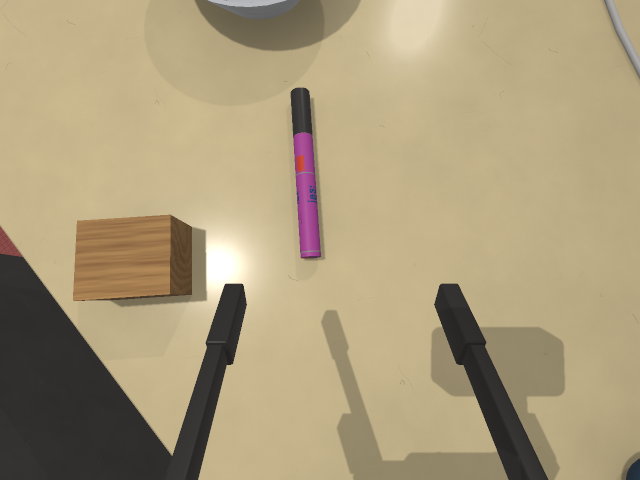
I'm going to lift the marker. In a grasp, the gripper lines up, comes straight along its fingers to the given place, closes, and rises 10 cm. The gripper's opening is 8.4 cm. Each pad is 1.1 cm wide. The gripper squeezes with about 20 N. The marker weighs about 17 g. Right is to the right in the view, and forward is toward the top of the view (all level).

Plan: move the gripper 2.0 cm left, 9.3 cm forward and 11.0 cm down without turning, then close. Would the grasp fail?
No

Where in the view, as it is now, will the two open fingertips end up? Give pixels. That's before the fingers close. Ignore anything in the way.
[253, 178] and [358, 178]

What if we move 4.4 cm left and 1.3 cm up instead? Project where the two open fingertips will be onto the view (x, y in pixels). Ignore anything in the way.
[128, 294] and [338, 294]

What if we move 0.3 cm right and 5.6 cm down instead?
[270, 295] and [410, 295]

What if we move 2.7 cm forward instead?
[247, 233] and [432, 233]

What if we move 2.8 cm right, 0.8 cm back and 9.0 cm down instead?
[312, 307] and [433, 307]
